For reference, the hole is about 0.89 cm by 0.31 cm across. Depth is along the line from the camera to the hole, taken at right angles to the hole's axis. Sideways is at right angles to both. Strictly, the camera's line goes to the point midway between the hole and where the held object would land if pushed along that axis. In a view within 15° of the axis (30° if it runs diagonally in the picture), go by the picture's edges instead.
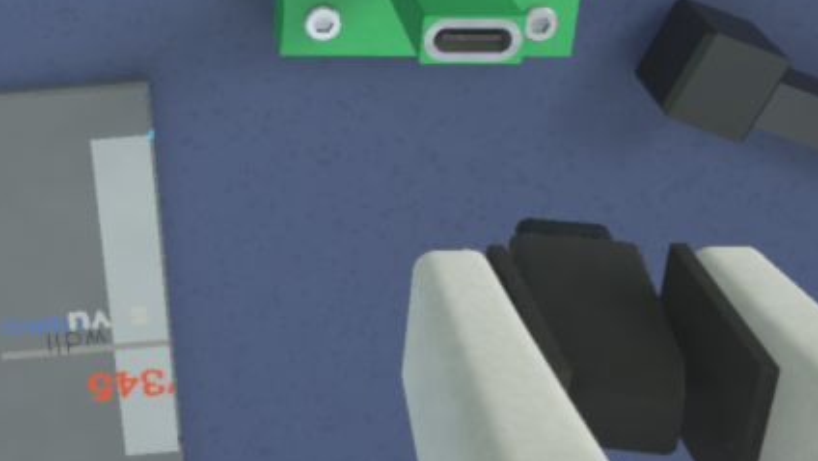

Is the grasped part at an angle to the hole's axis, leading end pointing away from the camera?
yes
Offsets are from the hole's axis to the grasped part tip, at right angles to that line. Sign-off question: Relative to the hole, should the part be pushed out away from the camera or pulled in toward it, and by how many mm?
In toward the camera, 2 mm
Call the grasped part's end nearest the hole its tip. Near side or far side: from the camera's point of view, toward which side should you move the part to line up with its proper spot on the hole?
Near side
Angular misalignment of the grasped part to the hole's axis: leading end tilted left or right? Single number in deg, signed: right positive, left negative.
5
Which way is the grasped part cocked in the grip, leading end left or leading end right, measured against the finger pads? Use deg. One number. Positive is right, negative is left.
13
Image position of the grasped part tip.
[562, 232]
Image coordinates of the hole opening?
[472, 40]
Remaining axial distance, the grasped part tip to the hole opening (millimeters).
37 mm
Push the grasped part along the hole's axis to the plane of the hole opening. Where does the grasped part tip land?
[468, 62]
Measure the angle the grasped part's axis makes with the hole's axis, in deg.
13°
